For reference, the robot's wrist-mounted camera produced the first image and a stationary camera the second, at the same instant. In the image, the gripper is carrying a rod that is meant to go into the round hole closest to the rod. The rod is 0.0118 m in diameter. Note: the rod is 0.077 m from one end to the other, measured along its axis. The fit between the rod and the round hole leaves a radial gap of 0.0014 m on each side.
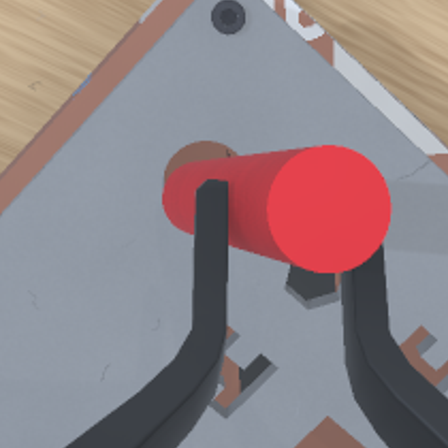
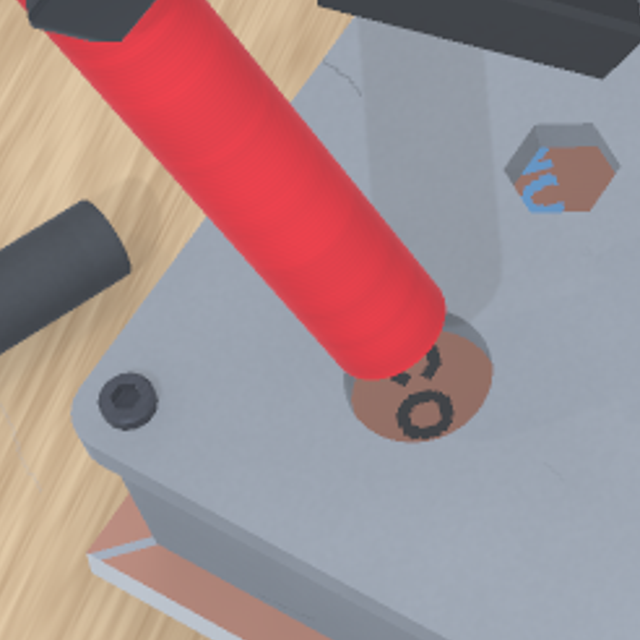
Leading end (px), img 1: (198, 198)
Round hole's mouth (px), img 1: (205, 182)
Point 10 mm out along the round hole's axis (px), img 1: (206, 199)
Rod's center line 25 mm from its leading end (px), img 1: (227, 200)
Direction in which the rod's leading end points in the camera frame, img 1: [-0.17, -0.04, 0.98]
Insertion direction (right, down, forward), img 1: [-0.02, -0.32, 0.95]
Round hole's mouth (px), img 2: (418, 374)
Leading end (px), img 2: (388, 325)
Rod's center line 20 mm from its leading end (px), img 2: (287, 206)
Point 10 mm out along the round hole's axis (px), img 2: (401, 325)
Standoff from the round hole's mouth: 12.6 mm
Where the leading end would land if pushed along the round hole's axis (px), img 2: (409, 388)
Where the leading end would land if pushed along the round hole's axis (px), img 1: (198, 176)

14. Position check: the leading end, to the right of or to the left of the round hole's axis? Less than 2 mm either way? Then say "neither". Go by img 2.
neither

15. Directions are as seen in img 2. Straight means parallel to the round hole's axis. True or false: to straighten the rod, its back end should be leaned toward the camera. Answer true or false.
true

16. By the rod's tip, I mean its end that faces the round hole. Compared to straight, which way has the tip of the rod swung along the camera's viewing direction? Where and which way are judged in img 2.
Toward the camera

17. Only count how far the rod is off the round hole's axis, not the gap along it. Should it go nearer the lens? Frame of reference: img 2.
No

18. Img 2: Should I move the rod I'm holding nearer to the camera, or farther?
I should move it farther.
